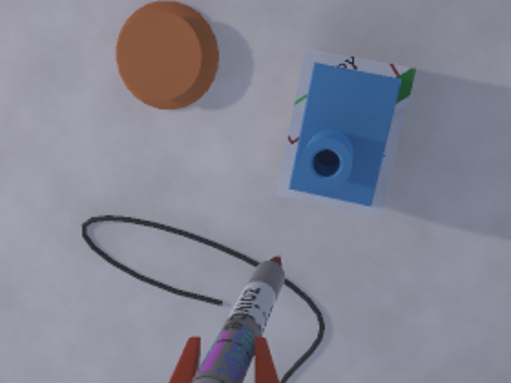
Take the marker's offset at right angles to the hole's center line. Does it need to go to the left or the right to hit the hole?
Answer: right
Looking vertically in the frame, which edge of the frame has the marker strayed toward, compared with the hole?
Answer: The bottom edge
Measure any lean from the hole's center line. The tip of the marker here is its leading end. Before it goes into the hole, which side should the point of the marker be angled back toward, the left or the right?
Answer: It should be angled back toward the left.
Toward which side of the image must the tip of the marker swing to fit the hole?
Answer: Left
